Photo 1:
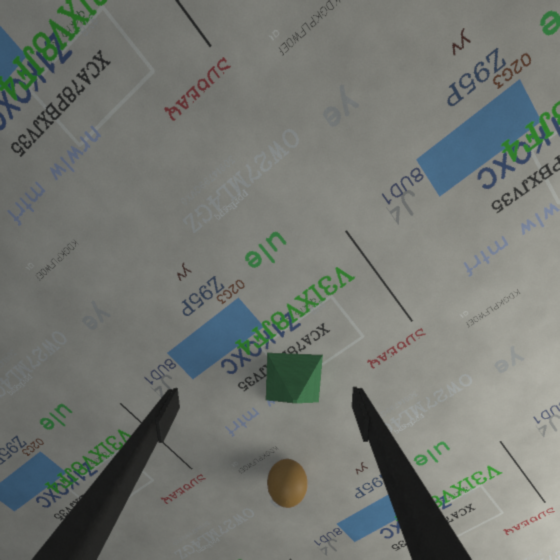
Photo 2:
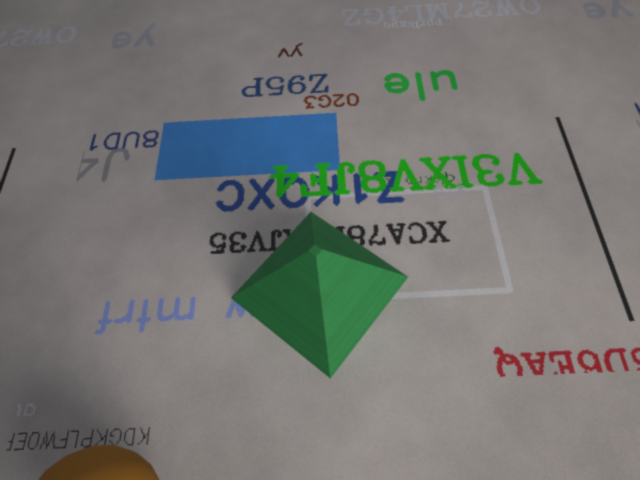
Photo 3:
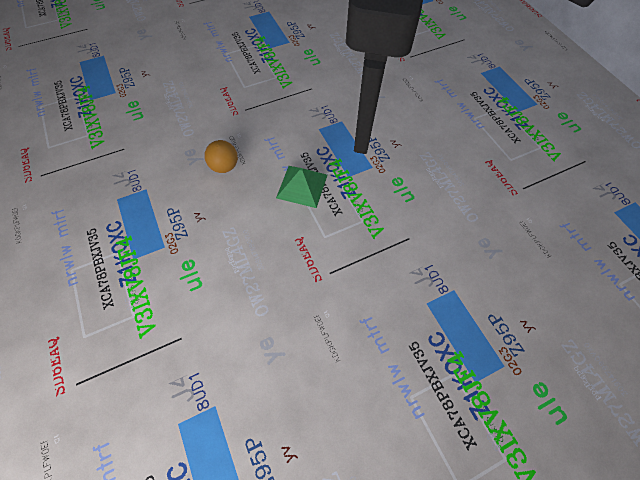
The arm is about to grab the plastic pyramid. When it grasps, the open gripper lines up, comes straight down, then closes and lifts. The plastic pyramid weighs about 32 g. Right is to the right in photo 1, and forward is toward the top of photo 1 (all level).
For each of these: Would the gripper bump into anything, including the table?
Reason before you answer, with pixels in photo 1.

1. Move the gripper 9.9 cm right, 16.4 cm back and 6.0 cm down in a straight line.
Path of the gripper's tip: (265, 396) to (385, 514)
Height above the table: 11.9 cm to 5.8 cm
Nothing is in the way.
Answer: No
